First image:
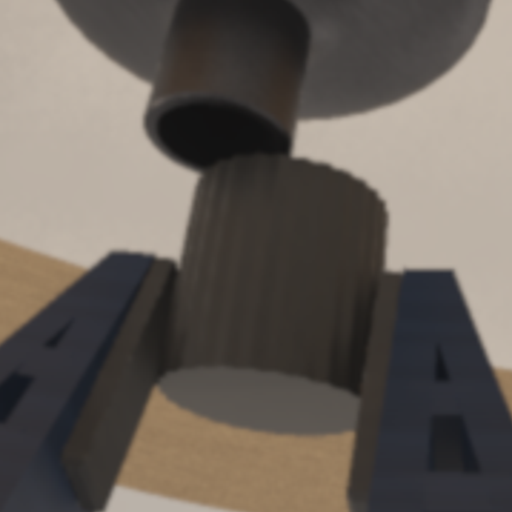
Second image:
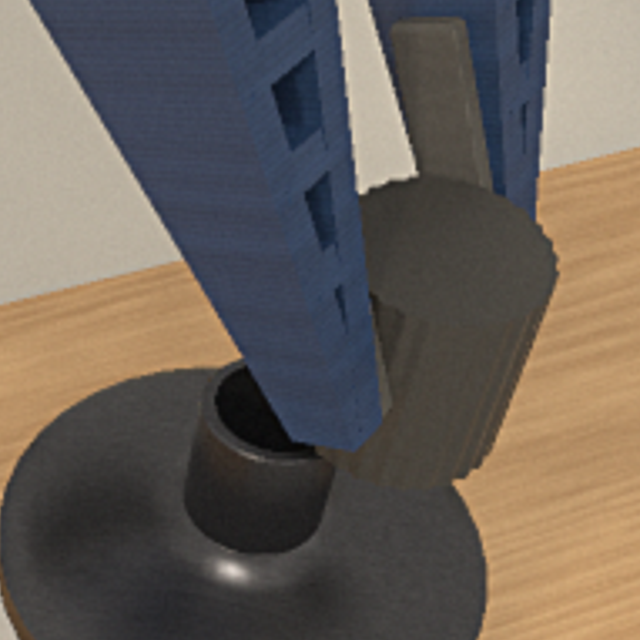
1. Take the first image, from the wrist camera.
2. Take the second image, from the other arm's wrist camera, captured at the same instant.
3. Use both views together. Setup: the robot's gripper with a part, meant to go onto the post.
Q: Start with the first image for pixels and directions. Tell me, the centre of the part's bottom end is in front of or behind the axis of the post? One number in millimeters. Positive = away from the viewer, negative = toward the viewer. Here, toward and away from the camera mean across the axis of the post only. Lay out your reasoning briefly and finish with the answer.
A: The first image: leading end at x=291, y=206, post at x=216, y=140
The second image: leading end at x=394, y=413, post at x=276, y=406
Let g be the gap along the axis, d the offset away from the first image's camera, and s the offset to the right in the first image
s ≈ 7.3 mm
In the first image it looks 4.4 mm out along the axis: 0.85 g + 0.53 d - 0.03 s = 4.4
In the second image it looks 1.8 mm out along the axis: 0.7 g - 0.45 d + 0.55 s = 1.8
Solving: g = 1.2 mm, d = 6.8 mm
So: 6.8
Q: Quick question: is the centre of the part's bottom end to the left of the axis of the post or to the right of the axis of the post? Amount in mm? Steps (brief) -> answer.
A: Leading end at x=291, y=206, post at x=216, y=140
Gap along the axis ≈ 1.1 mm
Pushed straight on, it lands at x=292, y=196
Its miss has a component of 84.2 px to the right
Scale that way ≈ 11.5 px/mm
Offset = 84.2 / 11.5 = 7.3 mm
So: 7.3 mm right
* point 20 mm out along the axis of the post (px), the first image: x=174, y=362
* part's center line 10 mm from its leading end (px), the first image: x=277, y=307
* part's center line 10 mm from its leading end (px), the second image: x=420, y=330
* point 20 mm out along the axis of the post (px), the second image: x=319, y=232
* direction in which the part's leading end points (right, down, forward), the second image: [-0.05, 0.65, 0.76]
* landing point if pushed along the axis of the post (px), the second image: x=391, y=422
